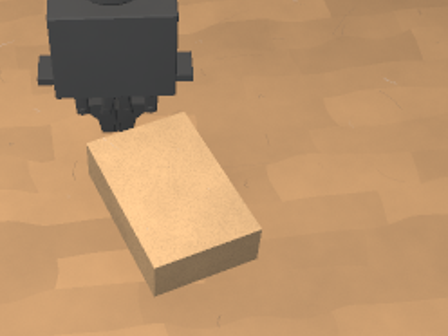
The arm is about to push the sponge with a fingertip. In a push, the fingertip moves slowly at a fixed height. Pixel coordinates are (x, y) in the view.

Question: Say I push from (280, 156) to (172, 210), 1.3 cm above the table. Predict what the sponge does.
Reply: It slides, and turns clockwise by about 10° (seen from above).

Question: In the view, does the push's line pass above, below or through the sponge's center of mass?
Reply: Below it

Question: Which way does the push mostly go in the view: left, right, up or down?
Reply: left
